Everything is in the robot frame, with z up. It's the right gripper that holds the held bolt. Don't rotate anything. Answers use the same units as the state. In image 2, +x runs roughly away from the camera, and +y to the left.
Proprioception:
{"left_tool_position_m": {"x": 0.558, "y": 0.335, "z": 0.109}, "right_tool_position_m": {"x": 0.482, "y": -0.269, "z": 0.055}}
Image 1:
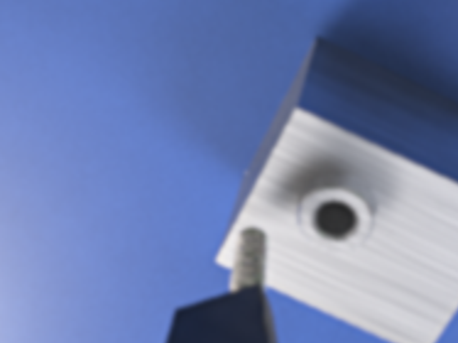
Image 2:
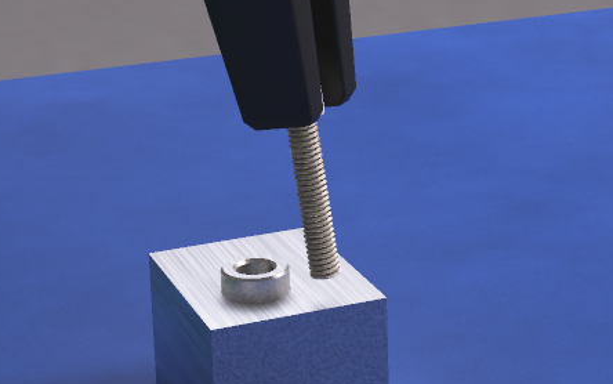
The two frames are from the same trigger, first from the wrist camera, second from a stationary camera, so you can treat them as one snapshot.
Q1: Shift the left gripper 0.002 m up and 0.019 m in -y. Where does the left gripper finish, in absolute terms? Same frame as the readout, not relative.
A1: {"x": 0.558, "y": 0.316, "z": 0.111}
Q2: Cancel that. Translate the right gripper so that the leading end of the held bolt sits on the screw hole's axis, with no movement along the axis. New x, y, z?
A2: {"x": 0.489, "y": -0.258, "z": 0.055}
